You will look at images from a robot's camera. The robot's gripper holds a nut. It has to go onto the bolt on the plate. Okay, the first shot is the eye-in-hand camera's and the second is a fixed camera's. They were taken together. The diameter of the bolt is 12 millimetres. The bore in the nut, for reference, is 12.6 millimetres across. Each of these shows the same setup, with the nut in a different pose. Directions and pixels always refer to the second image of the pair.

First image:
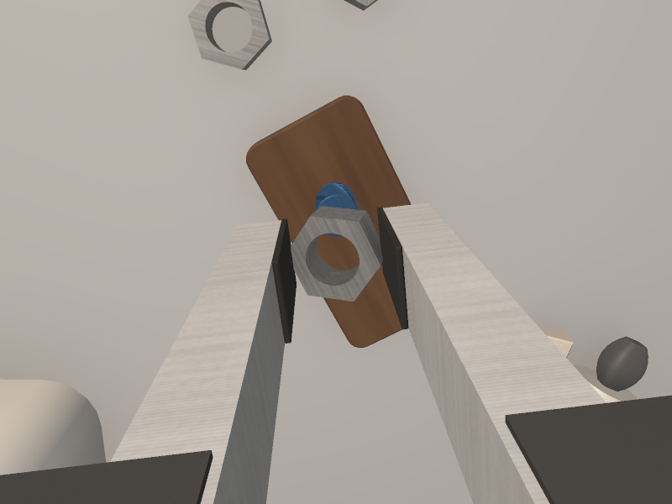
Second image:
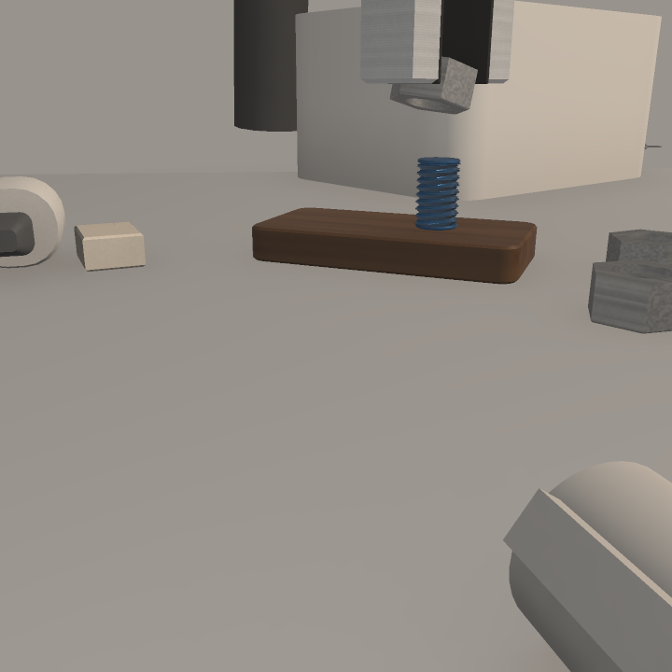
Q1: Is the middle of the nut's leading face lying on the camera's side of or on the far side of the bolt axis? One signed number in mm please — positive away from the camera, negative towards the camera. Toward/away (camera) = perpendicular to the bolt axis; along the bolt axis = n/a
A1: 2.3

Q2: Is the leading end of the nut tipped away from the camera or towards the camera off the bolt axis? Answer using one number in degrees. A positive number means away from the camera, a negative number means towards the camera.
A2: -12

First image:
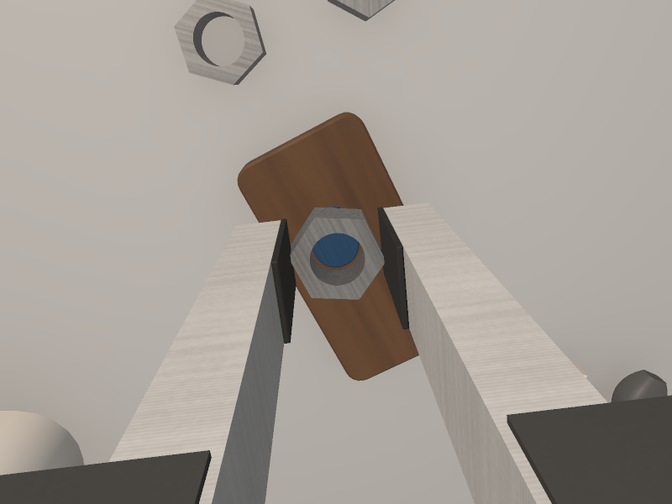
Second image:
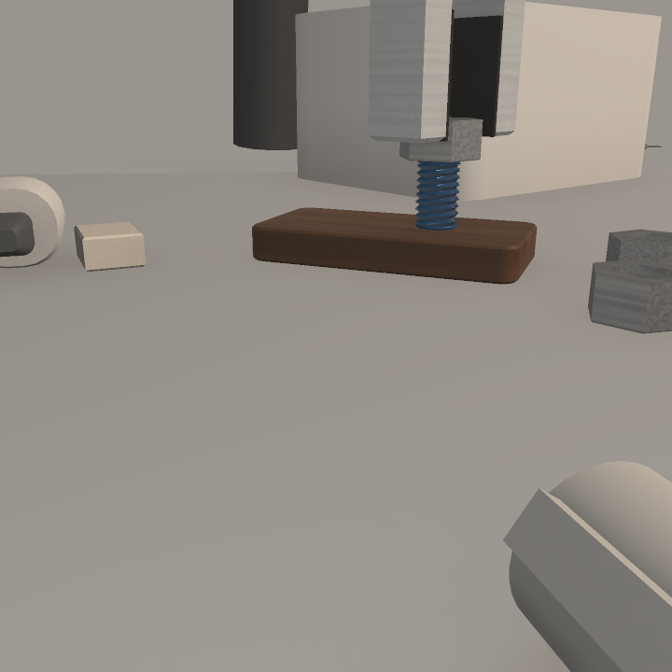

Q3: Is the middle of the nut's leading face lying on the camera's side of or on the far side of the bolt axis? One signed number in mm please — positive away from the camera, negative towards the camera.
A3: 0.0

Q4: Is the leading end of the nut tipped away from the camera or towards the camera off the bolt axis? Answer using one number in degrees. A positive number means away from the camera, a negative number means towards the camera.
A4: 0

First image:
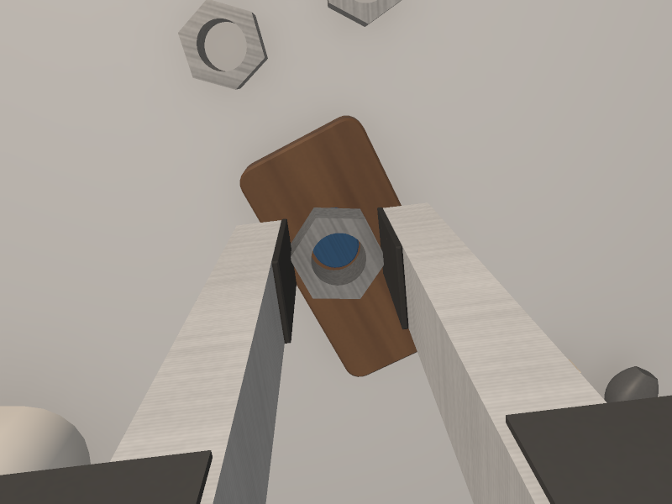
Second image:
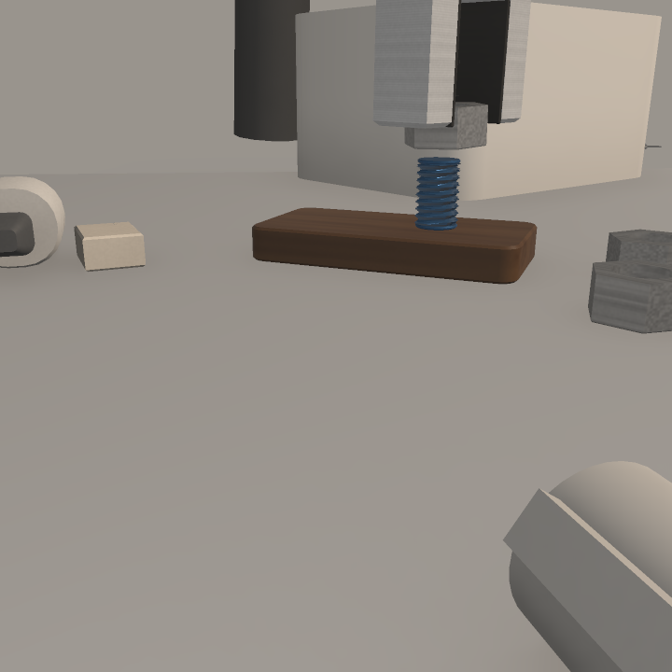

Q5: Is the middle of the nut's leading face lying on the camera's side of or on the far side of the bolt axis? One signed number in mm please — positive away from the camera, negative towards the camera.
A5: -0.7

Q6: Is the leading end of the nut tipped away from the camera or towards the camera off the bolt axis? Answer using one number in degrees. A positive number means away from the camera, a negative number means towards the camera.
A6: 2
